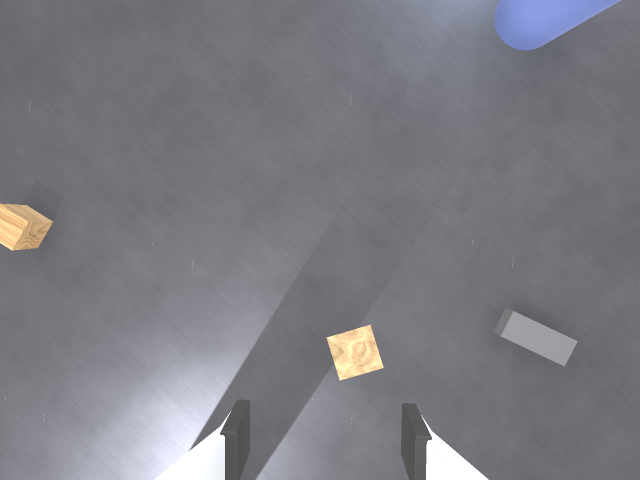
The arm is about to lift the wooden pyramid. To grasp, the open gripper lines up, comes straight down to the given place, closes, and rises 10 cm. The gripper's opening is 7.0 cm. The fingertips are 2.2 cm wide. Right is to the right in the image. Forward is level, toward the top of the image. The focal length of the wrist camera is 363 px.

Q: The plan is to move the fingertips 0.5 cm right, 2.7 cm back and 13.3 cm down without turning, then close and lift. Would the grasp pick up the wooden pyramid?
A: No.

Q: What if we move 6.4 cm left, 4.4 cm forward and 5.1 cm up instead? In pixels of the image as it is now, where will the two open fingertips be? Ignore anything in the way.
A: (18, 377) and (234, 382)

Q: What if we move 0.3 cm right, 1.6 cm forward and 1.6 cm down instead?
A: (262, 376) and (400, 379)

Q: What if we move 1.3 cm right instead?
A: (277, 425) and (429, 429)

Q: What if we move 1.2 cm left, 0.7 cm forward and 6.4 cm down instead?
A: (252, 359) and (361, 361)

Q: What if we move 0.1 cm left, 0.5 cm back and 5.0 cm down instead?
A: (266, 387) and (382, 389)

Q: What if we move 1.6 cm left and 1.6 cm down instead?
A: (224, 407) and (362, 411)

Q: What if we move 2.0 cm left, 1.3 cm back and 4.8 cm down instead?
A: (234, 402) and (351, 404)

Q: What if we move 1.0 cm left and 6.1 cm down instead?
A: (254, 371) and (365, 373)
